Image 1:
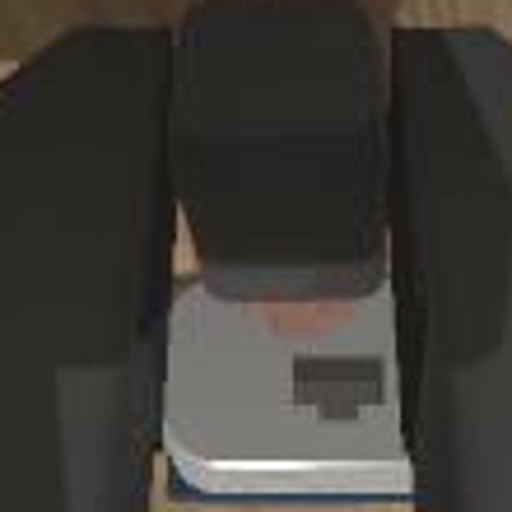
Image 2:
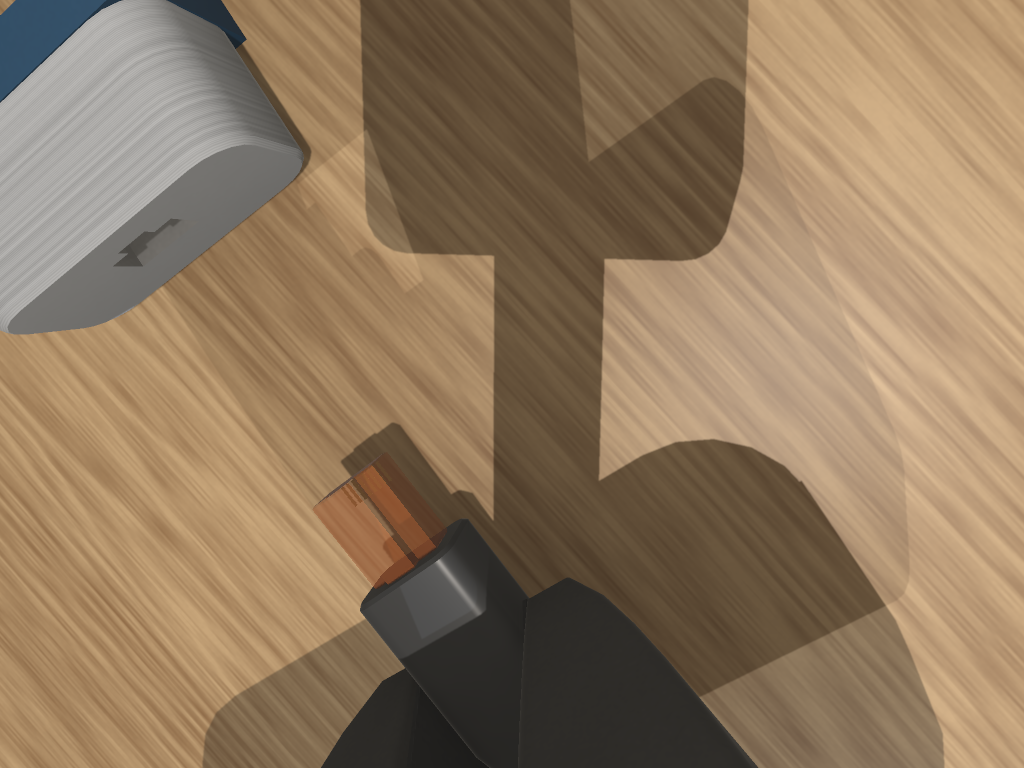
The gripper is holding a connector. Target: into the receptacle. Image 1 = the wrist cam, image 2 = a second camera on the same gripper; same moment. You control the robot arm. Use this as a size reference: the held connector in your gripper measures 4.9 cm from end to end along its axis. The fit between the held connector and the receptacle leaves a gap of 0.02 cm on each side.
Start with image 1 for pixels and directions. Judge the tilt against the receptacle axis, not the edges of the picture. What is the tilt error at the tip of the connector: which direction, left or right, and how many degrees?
Right, 3°

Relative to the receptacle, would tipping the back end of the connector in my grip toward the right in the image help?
Yes

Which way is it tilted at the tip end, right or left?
right

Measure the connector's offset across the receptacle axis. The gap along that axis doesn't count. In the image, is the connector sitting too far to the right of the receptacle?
No

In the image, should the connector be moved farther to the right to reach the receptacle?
Yes

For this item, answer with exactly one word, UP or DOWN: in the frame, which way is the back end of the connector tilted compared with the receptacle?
UP

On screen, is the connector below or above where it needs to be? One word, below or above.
below

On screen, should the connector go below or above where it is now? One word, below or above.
above
